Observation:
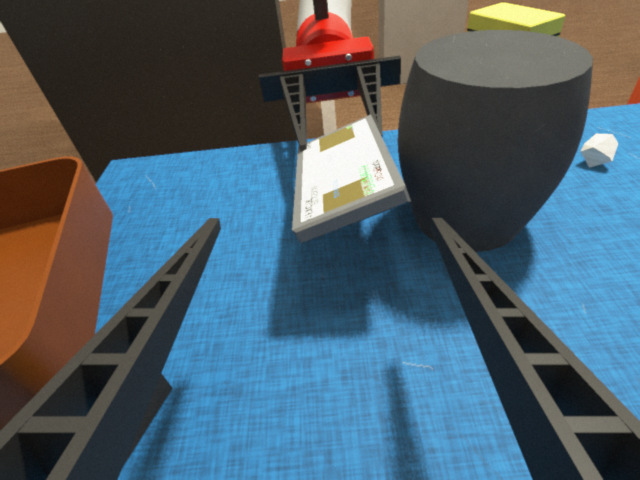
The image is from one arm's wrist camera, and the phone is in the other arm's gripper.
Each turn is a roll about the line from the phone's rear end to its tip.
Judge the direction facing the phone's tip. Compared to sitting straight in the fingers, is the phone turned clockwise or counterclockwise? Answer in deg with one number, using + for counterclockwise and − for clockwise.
17

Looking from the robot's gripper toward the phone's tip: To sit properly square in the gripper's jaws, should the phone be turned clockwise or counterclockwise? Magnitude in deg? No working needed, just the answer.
Counterclockwise, 17°

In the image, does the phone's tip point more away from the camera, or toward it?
Toward
